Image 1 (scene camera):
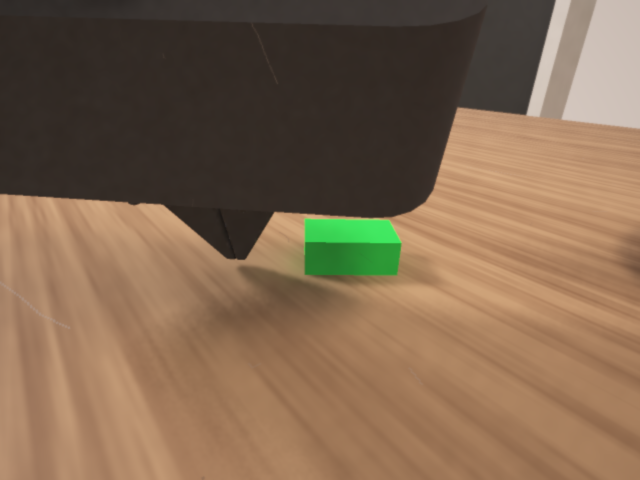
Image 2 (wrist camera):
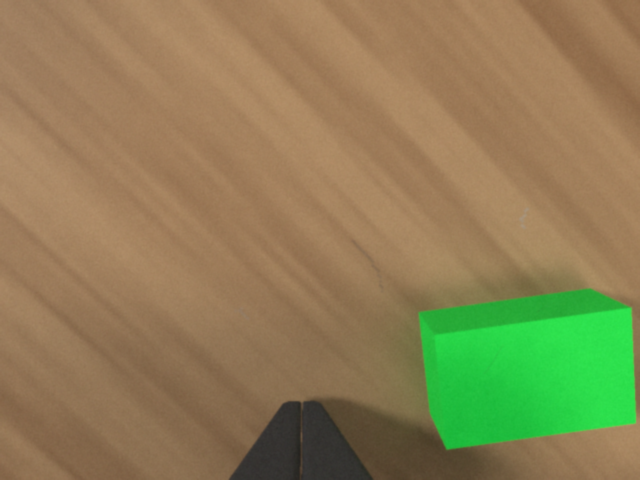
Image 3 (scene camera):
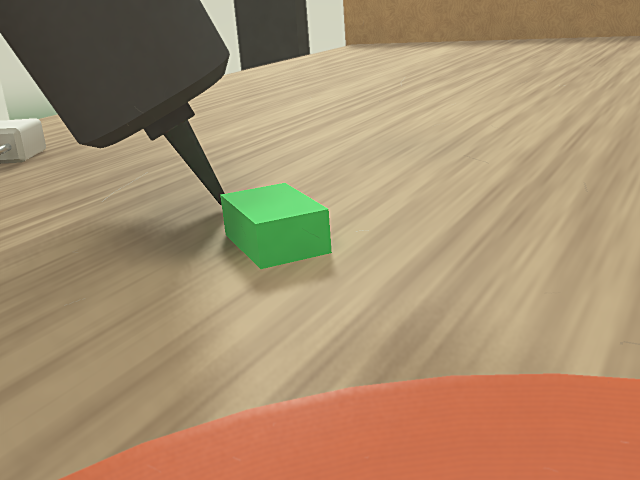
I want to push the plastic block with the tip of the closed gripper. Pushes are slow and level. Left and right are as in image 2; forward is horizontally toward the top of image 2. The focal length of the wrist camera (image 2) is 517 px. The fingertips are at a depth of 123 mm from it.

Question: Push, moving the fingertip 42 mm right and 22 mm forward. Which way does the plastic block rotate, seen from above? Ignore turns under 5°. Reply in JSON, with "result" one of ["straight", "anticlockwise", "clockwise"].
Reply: {"result": "clockwise"}

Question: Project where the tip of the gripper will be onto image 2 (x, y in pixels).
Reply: (480, 313)

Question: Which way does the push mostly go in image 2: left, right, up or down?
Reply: right

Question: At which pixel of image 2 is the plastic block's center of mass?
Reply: (521, 364)

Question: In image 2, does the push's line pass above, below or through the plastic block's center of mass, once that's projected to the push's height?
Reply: Above it

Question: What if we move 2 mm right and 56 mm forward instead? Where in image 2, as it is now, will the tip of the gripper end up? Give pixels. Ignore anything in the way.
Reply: (307, 167)

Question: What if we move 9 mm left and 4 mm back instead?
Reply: (263, 420)
